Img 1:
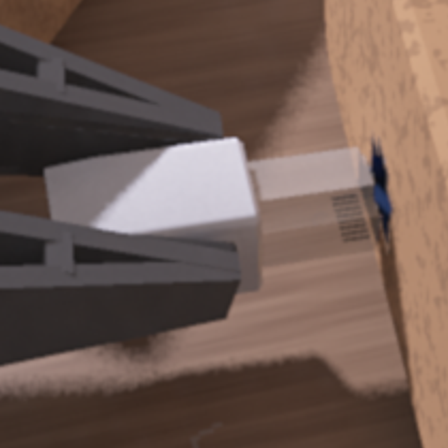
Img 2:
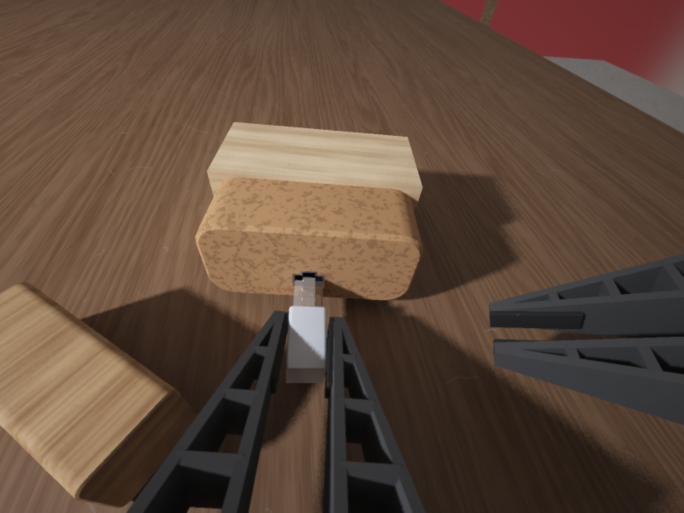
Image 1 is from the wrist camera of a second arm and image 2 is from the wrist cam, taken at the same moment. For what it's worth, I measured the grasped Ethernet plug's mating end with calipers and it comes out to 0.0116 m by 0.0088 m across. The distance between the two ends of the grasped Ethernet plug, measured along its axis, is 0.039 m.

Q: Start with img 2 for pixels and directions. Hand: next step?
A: Tilt the grasped Ethernet plug's rear end 3° left, pivoting on its tip. Turn it 3° counterclockwise, as seen from its rear end. Move the grasped Ethernet plug 0.9 mm towards the camera. Then guide it straight in.
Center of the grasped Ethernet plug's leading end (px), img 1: [368, 198]
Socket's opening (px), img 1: [380, 192]
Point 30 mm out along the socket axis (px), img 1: [141, 214]
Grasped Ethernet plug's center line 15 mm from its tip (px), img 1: [252, 215]
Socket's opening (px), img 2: [308, 281]
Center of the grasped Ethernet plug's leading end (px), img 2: [308, 285]
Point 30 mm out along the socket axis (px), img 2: [302, 345]
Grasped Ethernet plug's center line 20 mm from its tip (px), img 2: [307, 326]
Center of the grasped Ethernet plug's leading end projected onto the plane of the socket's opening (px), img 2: [308, 282]
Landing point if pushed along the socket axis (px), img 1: [380, 197]

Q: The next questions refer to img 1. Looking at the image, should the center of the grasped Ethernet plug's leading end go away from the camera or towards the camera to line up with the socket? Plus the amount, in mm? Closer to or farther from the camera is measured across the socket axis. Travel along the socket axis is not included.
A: 0.6 mm towards
